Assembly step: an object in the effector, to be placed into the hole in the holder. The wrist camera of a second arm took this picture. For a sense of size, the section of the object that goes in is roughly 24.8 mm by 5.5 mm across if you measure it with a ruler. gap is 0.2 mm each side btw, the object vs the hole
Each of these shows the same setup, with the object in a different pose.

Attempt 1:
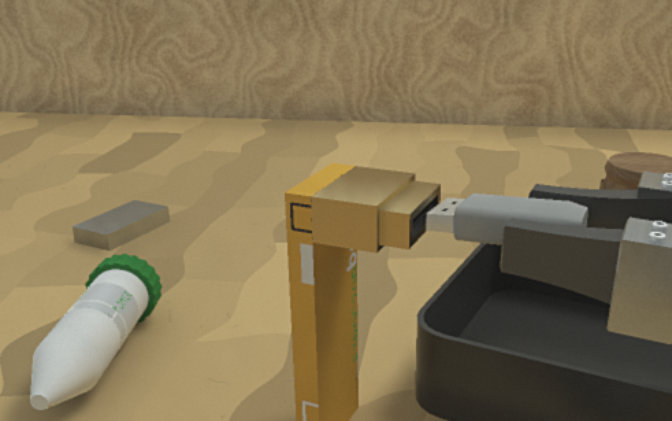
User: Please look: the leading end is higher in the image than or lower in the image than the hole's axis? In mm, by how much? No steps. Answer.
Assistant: higher, 1 mm

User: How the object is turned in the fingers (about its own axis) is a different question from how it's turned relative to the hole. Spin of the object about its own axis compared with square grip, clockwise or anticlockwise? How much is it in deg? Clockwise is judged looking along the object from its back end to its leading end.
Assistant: clockwise, 7.1°

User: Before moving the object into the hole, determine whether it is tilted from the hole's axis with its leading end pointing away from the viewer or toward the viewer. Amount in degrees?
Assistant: toward, 1.0°
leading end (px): (436, 213)
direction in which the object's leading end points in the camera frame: [-0.94, -0.09, 0.34]

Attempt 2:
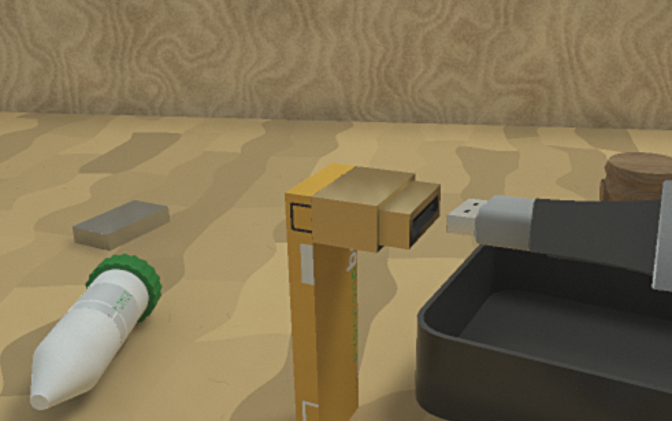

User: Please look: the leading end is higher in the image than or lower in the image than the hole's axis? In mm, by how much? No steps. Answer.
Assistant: higher, 2 mm

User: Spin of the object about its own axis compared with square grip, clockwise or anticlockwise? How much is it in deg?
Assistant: anticlockwise, 17.6°

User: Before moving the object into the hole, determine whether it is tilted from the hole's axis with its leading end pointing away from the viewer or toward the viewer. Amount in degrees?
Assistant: toward, 0.2°
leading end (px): (457, 214)
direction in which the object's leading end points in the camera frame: [-0.93, -0.13, 0.35]

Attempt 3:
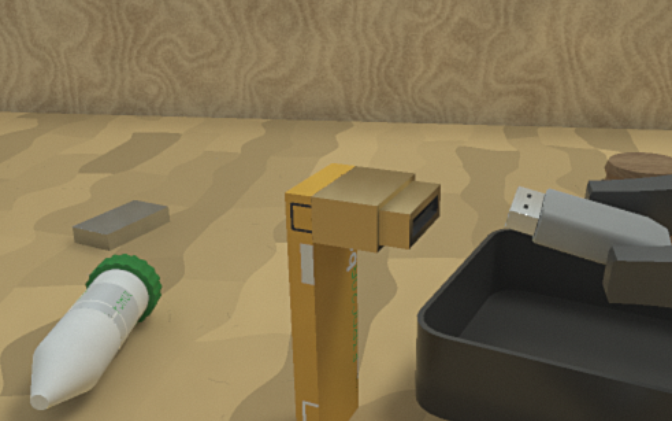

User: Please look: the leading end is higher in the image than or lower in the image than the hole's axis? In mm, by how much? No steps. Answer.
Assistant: higher, 7 mm

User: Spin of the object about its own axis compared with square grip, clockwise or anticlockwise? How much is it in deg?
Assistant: clockwise, 11.0°

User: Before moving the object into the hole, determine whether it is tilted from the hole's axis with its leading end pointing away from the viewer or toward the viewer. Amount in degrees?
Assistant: toward, 10.0°
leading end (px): (511, 205)
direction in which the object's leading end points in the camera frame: [-0.94, -0.30, 0.18]

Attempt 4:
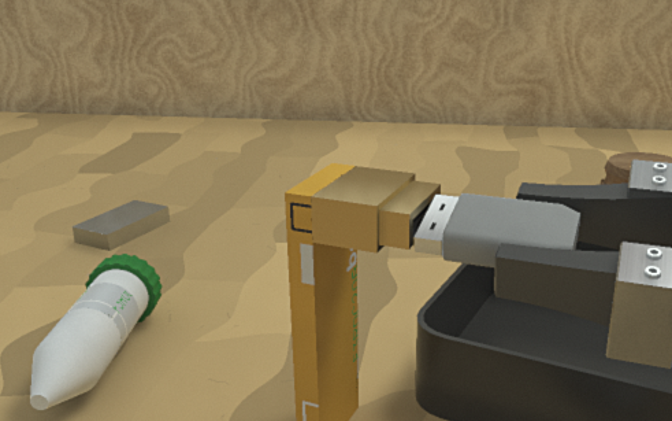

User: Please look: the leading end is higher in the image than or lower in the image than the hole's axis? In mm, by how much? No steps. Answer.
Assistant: lower, 2 mm

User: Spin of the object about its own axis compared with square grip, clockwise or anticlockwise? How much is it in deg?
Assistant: 0.0°

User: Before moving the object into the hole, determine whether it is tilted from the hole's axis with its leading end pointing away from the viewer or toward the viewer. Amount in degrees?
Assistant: toward, 2.4°
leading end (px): (425, 222)
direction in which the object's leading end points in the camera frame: [-0.94, -0.12, 0.32]

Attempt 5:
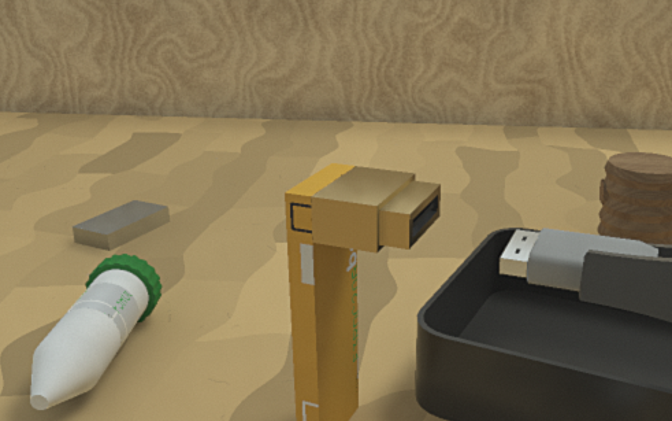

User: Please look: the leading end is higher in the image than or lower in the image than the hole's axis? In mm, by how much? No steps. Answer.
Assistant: lower, 7 mm

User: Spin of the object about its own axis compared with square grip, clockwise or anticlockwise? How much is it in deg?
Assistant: anticlockwise, 16.1°

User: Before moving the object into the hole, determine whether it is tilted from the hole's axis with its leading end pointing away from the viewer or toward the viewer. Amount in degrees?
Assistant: toward, 0.4°
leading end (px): (508, 250)
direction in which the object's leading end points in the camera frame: [-0.93, -0.13, 0.35]

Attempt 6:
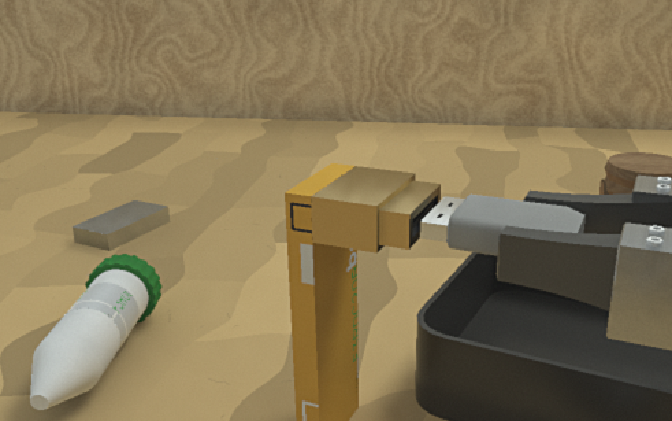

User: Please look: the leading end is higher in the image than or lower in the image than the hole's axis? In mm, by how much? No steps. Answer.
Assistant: 0 mm

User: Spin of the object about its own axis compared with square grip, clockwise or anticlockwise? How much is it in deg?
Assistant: 0.0°

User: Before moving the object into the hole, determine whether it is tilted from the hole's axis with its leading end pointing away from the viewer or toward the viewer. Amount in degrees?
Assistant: 0.0°
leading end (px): (432, 216)
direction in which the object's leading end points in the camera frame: [-0.92, -0.14, 0.36]

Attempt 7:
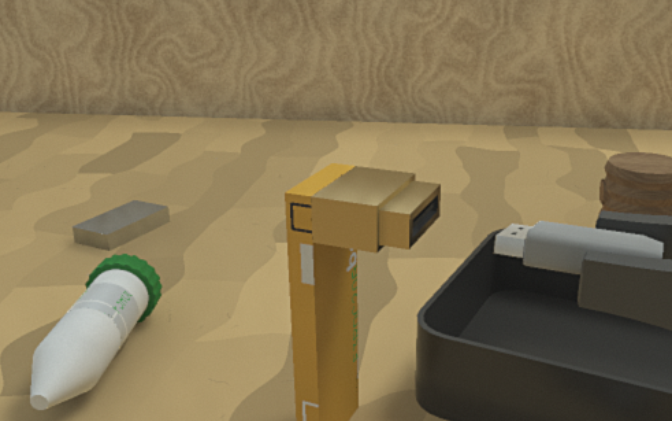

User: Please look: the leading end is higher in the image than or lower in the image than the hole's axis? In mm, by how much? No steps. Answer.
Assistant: lower, 3 mm

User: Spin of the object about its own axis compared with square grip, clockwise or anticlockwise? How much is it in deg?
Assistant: clockwise, 12.4°

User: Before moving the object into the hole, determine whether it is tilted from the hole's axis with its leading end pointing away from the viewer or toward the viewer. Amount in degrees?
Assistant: toward, 0.5°
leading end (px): (503, 237)
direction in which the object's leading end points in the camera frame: [-0.93, -0.15, 0.35]
